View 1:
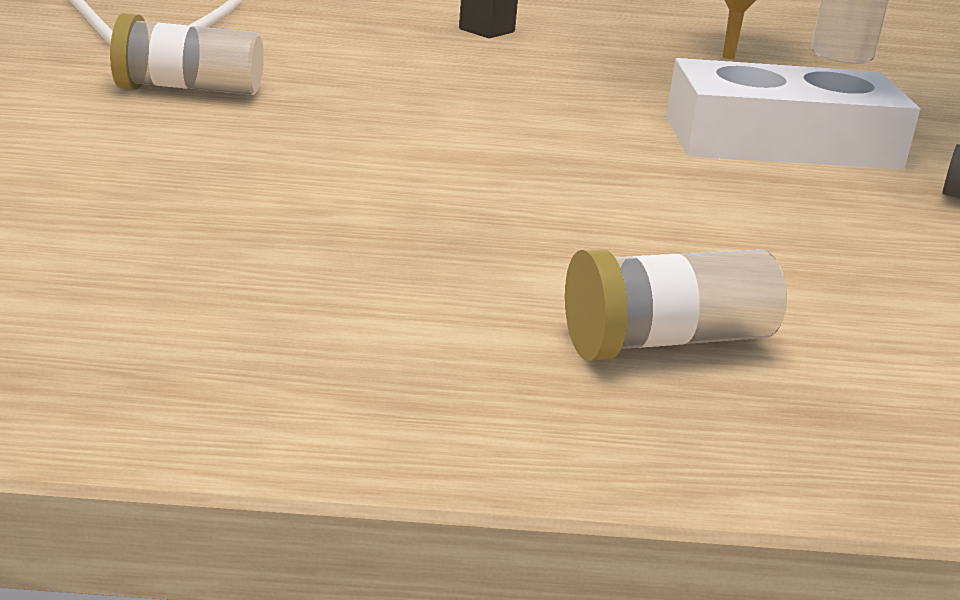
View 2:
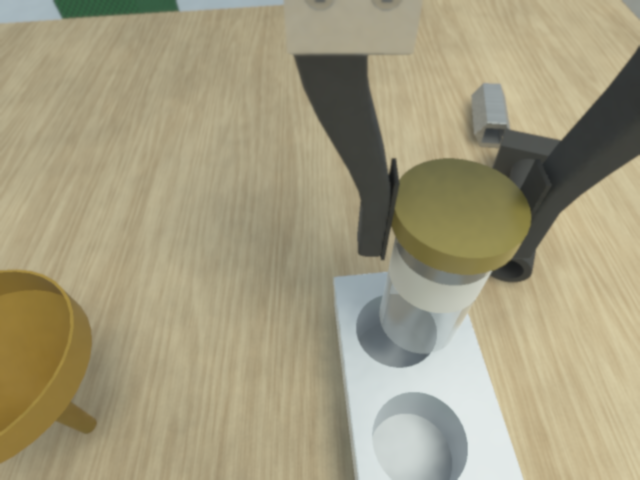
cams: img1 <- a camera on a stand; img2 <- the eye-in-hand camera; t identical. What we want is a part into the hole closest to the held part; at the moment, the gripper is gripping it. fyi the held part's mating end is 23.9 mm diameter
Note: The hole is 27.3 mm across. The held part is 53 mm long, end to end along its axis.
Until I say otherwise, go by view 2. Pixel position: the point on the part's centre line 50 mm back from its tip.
(457, 211)

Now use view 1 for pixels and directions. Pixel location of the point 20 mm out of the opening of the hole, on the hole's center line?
(850, 31)

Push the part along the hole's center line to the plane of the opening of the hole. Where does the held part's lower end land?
(835, 85)

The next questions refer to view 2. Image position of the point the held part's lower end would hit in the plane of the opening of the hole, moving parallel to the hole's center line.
(412, 335)

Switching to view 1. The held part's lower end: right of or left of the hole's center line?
left

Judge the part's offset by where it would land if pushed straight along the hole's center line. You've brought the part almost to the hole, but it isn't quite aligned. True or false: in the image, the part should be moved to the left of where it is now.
False

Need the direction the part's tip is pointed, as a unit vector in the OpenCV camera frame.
[-0.08, 0.86, 0.50]

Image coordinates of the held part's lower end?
(842, 54)

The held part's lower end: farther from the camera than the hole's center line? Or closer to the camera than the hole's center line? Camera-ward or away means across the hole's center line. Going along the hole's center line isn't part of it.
closer

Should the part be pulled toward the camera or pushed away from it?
pushed

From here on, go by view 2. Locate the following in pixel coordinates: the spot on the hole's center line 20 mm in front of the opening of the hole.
(402, 299)

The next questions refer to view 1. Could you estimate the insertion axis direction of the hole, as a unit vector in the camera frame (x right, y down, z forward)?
[-0.08, 0.88, 0.47]

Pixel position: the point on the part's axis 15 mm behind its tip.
(851, 15)

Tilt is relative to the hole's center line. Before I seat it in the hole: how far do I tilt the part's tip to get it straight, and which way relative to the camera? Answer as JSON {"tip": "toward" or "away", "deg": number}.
{"tip": "toward", "deg": 2}

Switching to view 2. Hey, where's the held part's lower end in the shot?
(417, 318)

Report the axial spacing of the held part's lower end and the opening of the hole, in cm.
1.25 cm

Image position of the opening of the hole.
(396, 328)

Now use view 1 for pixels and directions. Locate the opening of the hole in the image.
(838, 82)

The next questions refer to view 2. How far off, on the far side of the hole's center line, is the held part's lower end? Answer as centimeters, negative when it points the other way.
-0.08

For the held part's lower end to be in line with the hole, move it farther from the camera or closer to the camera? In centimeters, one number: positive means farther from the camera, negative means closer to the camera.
0.08

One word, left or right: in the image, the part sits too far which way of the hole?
right

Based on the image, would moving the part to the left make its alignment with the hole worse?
No
